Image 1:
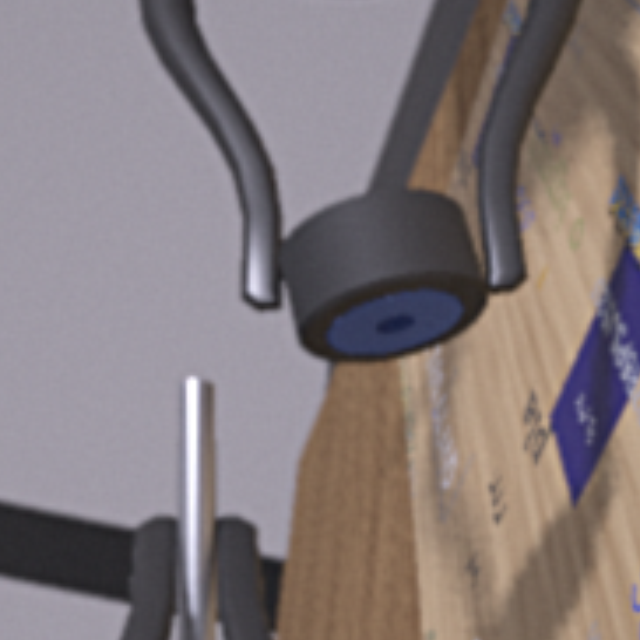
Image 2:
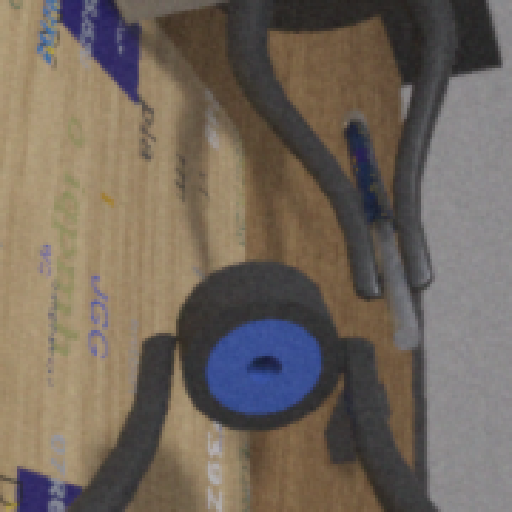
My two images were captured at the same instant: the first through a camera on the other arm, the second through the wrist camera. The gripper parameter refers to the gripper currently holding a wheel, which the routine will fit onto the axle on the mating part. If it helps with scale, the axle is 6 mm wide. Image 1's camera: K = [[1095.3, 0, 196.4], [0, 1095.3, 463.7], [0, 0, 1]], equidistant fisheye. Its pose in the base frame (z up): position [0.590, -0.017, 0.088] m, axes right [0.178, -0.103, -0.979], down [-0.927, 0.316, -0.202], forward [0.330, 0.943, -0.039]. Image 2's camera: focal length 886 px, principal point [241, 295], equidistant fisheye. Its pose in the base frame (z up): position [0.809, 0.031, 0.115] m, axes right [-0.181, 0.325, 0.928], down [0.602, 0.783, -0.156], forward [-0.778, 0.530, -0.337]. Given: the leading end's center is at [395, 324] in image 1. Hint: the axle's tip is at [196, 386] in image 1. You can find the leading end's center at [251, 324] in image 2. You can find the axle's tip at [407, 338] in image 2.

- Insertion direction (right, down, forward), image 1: [0.00, 0.97, -0.26]
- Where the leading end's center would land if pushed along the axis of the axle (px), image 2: [252, 310]
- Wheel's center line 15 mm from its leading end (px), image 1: [373, 242]
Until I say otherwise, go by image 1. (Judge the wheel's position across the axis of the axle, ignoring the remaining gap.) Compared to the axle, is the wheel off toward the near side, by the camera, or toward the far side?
Toward the near side, 11.0 mm.
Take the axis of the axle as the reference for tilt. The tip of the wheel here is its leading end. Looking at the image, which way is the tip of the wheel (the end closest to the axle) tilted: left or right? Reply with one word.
right
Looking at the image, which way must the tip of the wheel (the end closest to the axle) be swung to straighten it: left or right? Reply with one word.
left
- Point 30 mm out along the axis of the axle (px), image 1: [196, 224]
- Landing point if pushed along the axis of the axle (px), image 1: [397, 357]
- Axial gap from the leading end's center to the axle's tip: 5.5 mm
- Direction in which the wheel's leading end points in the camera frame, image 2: [-0.15, -0.53, 0.84]
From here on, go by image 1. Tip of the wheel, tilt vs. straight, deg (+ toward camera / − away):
3°
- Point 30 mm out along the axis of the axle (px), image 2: [427, 427]
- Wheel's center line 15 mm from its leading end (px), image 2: [264, 368]
